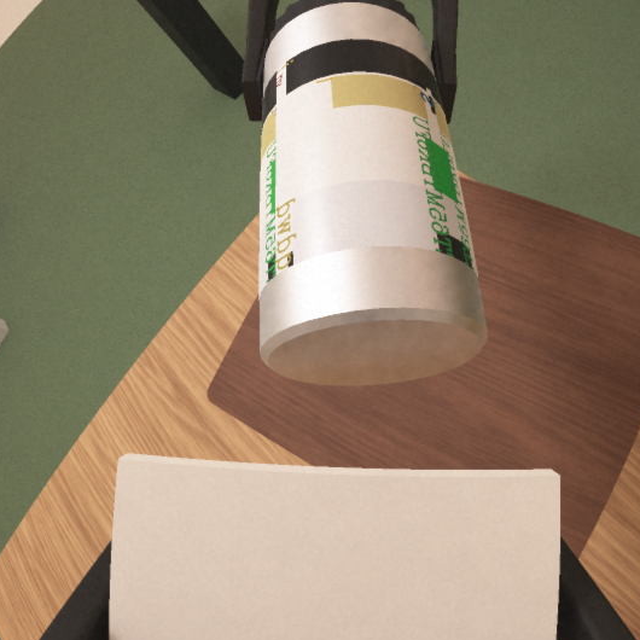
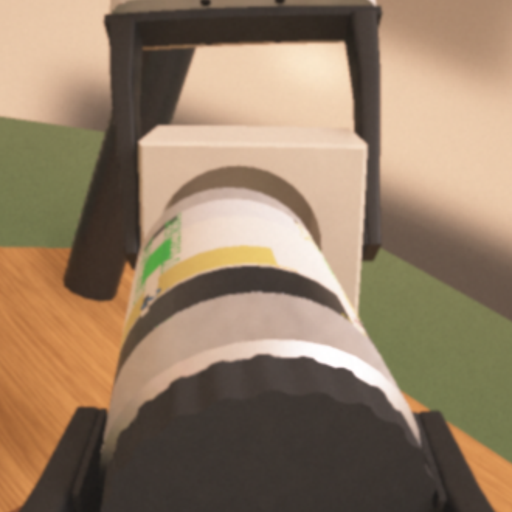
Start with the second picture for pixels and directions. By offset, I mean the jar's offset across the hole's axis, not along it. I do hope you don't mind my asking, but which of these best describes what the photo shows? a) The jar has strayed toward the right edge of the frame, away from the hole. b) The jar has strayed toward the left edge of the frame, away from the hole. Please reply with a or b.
b
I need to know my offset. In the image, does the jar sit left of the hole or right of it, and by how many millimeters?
Left of it, 2.6 mm
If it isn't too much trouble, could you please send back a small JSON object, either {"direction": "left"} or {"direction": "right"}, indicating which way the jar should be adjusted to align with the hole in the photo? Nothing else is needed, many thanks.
{"direction": "right"}
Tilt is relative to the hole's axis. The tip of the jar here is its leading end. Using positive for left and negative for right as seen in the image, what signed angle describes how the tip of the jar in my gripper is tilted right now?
6°
